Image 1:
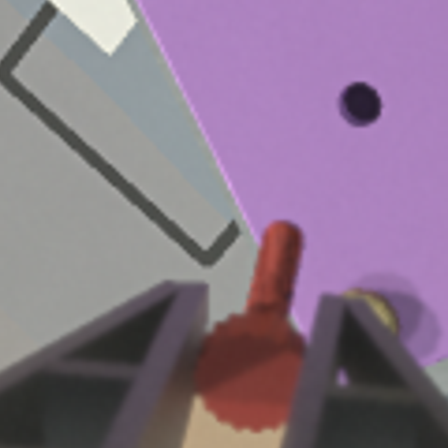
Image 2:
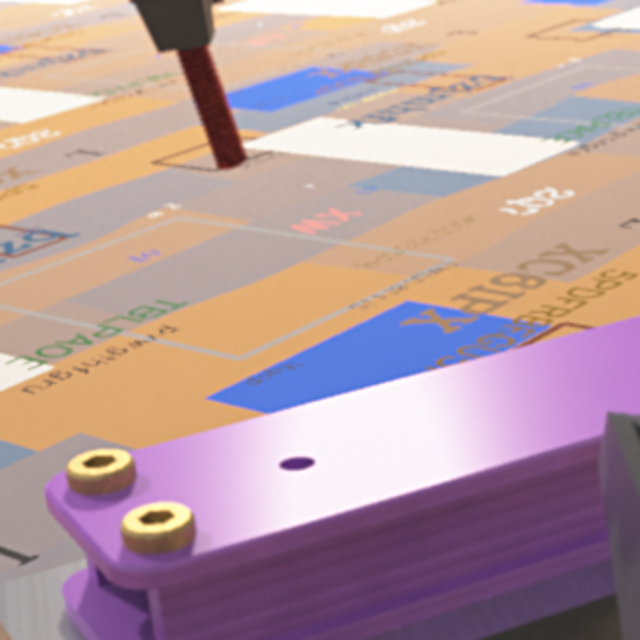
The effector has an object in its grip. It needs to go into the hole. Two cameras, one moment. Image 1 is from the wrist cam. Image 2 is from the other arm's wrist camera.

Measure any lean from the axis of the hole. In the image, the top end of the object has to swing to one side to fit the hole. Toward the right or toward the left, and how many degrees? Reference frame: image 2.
Toward the right, 12°
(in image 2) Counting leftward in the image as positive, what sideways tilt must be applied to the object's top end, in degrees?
-12°
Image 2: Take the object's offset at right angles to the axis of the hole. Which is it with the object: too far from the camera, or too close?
Too close to the camera, 1.9 mm.
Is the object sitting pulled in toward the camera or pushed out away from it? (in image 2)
Pulled in toward the camera, 1.9 mm.
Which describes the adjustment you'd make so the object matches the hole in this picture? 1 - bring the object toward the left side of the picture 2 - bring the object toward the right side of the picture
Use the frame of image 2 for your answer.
2
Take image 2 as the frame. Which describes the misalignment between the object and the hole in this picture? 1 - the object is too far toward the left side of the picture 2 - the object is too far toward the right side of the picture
1
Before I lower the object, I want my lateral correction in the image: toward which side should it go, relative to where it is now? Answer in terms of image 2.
The right.
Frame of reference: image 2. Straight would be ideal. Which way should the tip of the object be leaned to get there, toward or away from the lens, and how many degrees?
Toward the lens, 9°
